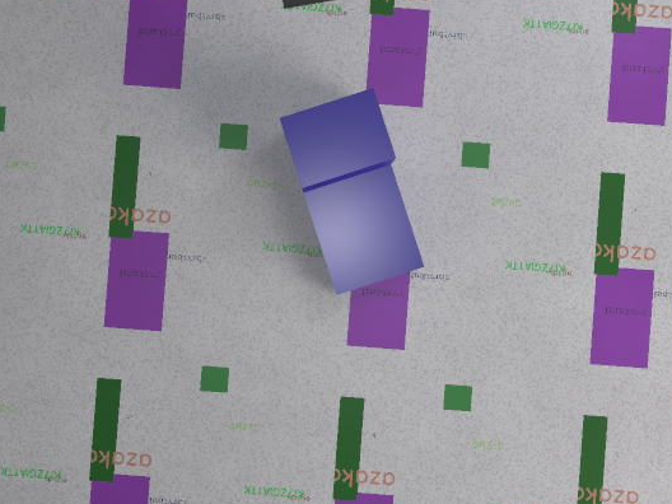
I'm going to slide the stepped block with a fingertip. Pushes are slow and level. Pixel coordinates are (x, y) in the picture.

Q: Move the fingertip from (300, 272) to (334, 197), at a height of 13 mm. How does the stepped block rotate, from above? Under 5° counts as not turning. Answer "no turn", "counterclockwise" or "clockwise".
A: counterclockwise
